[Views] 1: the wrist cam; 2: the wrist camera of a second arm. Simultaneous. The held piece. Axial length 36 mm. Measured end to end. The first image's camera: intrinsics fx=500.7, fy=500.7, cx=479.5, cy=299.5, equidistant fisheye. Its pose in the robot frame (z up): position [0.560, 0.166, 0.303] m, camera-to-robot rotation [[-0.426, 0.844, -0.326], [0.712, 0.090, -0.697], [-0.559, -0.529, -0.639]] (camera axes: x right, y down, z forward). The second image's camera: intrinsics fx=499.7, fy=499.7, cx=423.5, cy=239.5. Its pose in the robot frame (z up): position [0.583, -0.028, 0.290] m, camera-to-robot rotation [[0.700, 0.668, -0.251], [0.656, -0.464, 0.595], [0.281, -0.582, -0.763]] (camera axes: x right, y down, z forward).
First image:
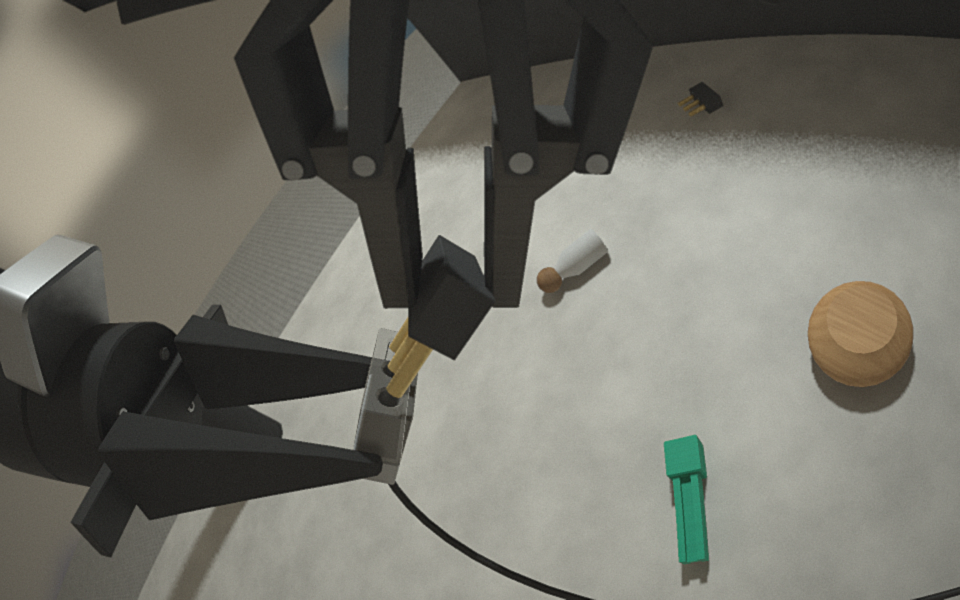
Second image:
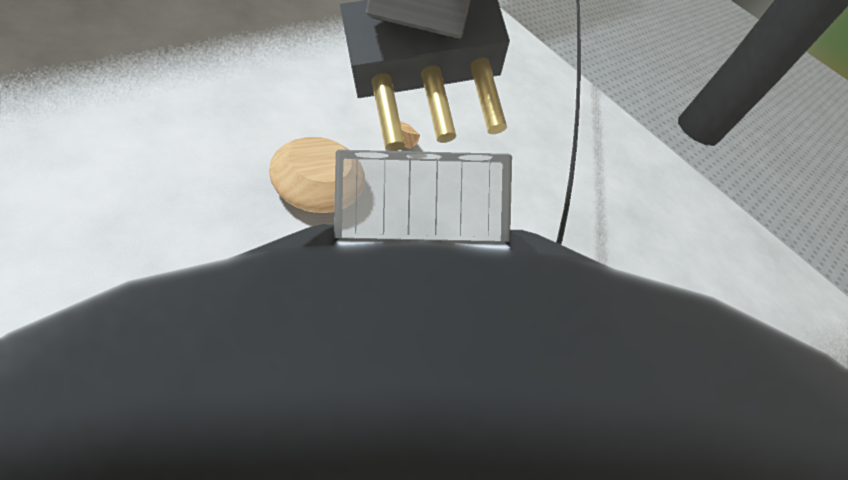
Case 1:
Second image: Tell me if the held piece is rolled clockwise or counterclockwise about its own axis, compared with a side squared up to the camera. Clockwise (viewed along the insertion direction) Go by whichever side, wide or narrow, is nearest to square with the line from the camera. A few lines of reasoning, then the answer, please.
Across its leading end, its midline runs from [385, 148] to [506, 127]
Square to the camera, that would run from [387, 152] to [507, 122]
So it's rolled about 10° counterclockwise
=> Counterclockwise
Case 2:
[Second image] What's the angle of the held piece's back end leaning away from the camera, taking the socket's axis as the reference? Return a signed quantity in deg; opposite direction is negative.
18
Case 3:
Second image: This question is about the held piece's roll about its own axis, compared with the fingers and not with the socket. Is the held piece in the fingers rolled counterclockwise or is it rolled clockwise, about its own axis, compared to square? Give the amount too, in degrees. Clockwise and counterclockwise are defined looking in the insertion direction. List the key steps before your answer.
Across its leading end, its midline runs from [385, 148] to [506, 127]
Square in the fingers, that would run from [386, 152] to [507, 122]
So it's rolled about 9° counterclockwise
=> 9° counterclockwise
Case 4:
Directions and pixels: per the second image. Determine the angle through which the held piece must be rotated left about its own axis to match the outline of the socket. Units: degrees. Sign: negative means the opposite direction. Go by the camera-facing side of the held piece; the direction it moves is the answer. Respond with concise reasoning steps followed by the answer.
Across its leading end, its midline runs from [385, 148] to [506, 127]
Matched to the socket, that would run from [385, 148] to [506, 126]
So it's rolled about 1° right
=> 1
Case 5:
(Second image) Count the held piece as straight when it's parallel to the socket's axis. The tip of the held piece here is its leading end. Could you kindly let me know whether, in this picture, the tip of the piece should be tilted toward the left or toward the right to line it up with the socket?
The tip should be tilted toward the left.
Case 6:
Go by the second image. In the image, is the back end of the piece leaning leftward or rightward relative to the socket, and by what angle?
Leftward, 13°
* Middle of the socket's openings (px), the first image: [394, 369]
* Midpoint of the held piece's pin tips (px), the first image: [395, 369]
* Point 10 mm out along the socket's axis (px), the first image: [400, 343]
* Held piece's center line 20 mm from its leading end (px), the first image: [431, 312]
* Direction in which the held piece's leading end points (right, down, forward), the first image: [-0.55, 0.80, 0.23]
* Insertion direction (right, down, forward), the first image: [-0.28, 0.82, 0.50]
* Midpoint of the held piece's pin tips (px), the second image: [446, 137]
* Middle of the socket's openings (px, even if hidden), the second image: [423, 156]
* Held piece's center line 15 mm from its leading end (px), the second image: [433, 82]
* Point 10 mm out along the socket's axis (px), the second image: [424, 112]
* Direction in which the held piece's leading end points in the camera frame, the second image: [0.19, 0.94, -0.29]
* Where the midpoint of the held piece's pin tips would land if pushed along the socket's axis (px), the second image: [446, 157]
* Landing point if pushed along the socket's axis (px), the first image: [392, 380]
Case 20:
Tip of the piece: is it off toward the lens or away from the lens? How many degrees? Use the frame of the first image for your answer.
Toward the lens, 13°
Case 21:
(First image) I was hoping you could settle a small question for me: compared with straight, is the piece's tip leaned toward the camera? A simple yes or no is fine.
Yes
